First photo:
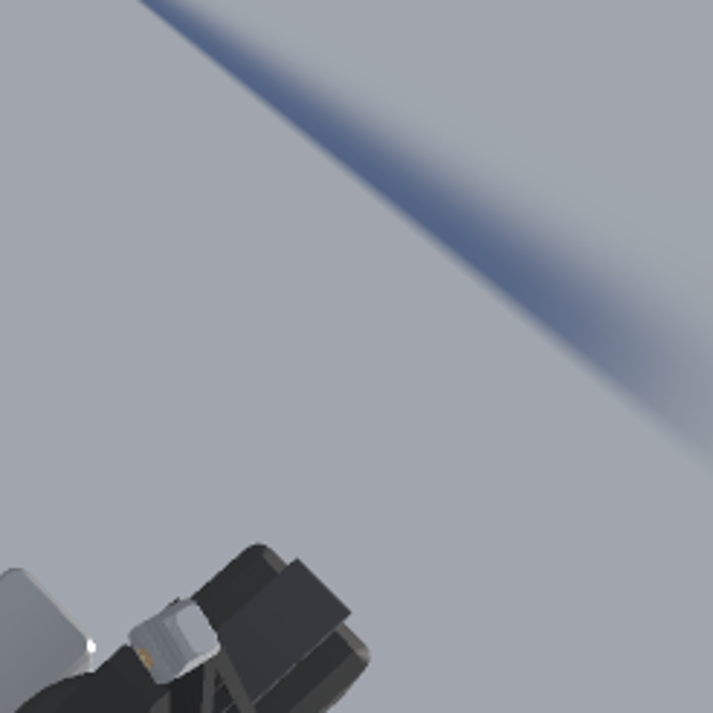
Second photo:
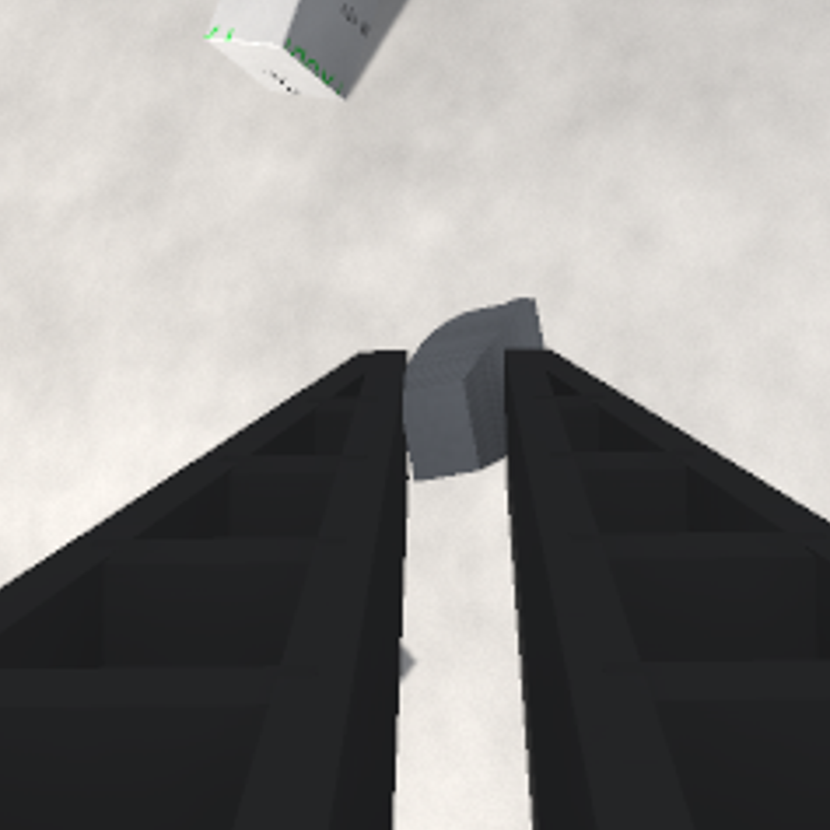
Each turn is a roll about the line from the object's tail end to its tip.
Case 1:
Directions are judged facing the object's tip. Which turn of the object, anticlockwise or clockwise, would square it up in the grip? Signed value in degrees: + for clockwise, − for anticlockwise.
-11

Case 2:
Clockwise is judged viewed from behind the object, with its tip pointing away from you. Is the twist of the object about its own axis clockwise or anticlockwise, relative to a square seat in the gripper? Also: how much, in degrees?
11° anticlockwise

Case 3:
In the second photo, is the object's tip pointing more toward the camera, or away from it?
Away
